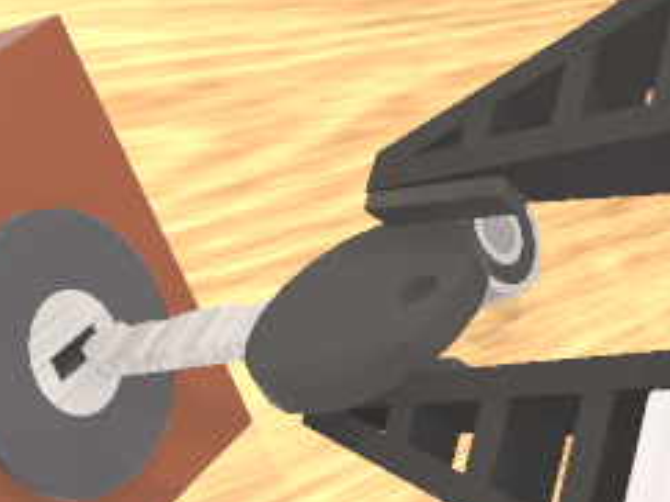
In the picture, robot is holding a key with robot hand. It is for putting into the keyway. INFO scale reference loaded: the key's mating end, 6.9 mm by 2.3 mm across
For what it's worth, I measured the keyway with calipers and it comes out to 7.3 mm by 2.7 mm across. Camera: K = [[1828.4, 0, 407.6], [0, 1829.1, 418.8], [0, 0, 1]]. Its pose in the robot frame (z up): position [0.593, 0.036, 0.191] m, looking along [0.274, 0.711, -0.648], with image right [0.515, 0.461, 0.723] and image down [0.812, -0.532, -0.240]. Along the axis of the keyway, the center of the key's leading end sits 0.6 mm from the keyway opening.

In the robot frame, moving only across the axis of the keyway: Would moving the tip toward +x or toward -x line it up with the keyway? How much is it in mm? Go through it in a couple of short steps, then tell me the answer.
Move toward the bottom of the picture ≈ 0.0 mm, along [0.89, -0.41, -0.17]
Move away from the viewer ≈ -1.7 mm, along [0.41, 0.91, -0.08]
x: 0.0 × 0.89 + -1.7 × 0.41 = -0.7 mm
Final answer: 0.7 mm -x
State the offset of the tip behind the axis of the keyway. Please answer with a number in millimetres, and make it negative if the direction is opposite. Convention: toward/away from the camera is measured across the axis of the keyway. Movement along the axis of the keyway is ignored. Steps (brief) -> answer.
Tip at [93, 349], keyway at [76, 352]
Gap along the axis ≈ 0.6 mm
Pushed straight in, it lands at [88, 350]
Its miss has a component of 12.3 px away from the viewer
Scale that way ≈ 7.09 px/mm
Offset = 12.3 / 7.09 = 1.7 mm
Final answer: 1.7
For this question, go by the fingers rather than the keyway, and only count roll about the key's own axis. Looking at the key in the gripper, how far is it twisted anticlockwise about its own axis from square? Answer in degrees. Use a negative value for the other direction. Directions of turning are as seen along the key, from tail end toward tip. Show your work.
Across its tip, its midline runs from [87, 341] to [99, 358]
Square in the fingers, that would run from [85, 345] to [101, 354]
So it's rolled about 24° clockwise
Final answer: -24
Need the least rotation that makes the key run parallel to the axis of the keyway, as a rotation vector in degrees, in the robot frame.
[-3, 1, 1]
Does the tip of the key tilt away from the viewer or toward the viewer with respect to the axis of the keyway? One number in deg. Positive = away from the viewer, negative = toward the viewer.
3
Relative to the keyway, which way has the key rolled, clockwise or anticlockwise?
Anticlockwise
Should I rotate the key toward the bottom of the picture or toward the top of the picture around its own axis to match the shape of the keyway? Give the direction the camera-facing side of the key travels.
Up
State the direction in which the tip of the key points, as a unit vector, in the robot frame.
[-0.17, 0.05, -0.98]
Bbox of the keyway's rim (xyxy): [49, 323, 103, 382]
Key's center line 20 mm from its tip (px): [234, 330]
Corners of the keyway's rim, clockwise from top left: [49, 359], [92, 323], [103, 345], [61, 382]
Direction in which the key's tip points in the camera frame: [-0.78, 0.07, 0.62]
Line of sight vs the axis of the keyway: 44°
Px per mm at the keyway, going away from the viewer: 7.1
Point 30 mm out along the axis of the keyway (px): [305, 318]
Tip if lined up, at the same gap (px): [81, 352]
